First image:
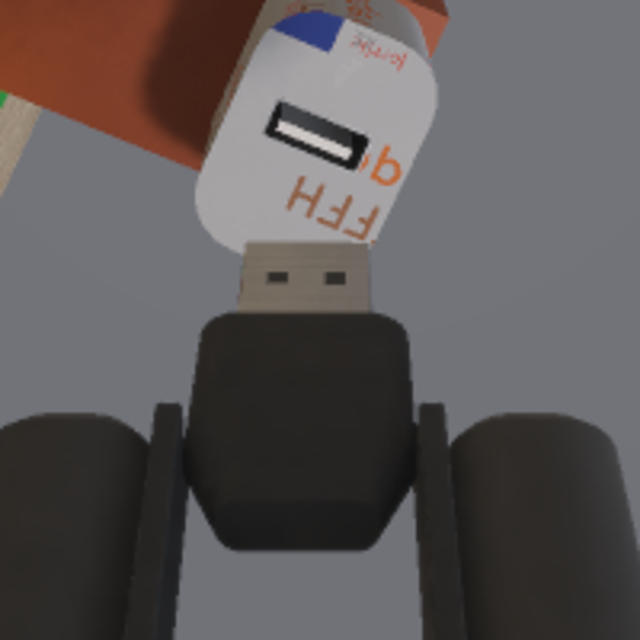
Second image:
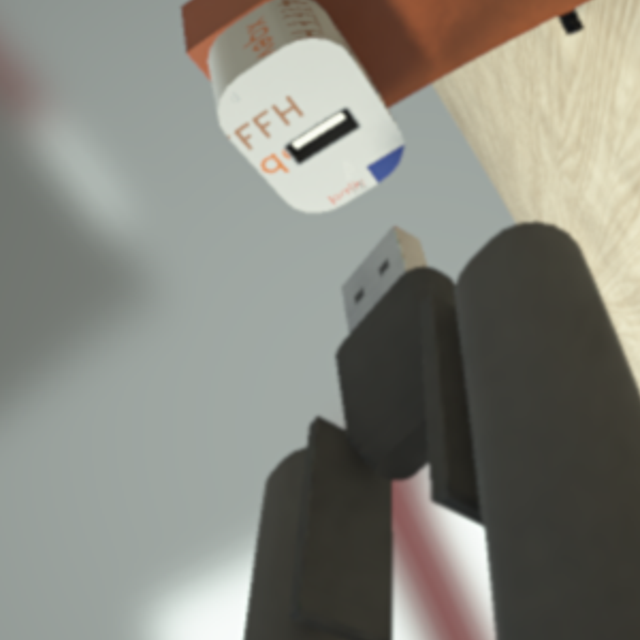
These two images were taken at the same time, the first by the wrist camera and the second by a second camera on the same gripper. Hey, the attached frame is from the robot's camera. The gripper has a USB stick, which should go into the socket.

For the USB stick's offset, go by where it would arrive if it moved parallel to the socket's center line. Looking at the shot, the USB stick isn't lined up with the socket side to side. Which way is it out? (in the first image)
Left
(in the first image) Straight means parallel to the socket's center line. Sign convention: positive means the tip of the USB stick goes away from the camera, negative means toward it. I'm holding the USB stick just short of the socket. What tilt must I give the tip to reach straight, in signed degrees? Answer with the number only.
10
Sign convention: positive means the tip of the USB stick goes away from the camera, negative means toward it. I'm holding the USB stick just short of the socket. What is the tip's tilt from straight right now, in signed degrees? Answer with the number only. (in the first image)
-10
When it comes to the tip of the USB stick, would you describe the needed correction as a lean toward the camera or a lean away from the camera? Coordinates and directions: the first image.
Away
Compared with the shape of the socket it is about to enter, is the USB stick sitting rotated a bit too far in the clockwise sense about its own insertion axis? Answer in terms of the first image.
No
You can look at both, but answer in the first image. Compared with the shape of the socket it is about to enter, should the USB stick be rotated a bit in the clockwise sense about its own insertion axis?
Yes
